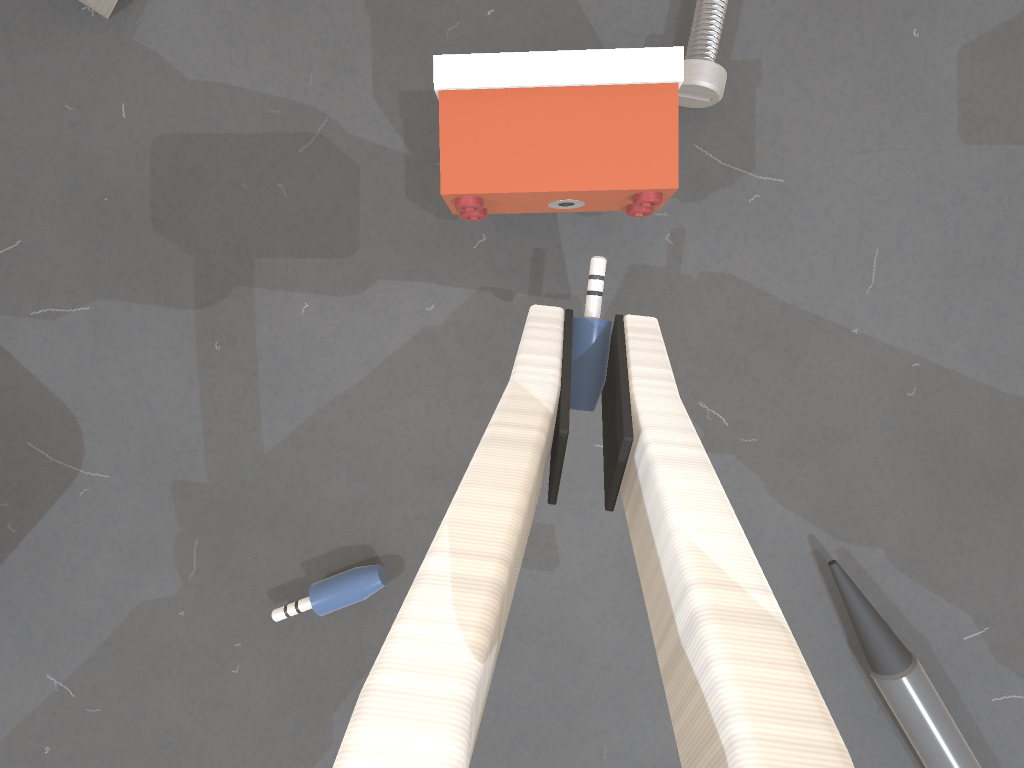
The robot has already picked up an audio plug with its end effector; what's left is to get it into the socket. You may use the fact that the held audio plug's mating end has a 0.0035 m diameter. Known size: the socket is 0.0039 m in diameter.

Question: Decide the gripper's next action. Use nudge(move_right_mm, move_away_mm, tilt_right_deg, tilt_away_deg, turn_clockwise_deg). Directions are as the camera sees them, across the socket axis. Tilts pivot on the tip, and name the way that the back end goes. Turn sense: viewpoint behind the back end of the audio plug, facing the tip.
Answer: nudge(-7.3, 5.1, 7, 0, 0)
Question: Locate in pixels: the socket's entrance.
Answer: (566, 204)
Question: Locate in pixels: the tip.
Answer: (599, 257)
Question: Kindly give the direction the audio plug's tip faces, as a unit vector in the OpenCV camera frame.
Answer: [0.11, -0.99, -0.07]
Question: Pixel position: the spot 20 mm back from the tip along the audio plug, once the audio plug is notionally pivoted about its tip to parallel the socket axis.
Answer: (599, 346)
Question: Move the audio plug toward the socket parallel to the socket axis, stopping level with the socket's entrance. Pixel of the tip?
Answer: (598, 197)
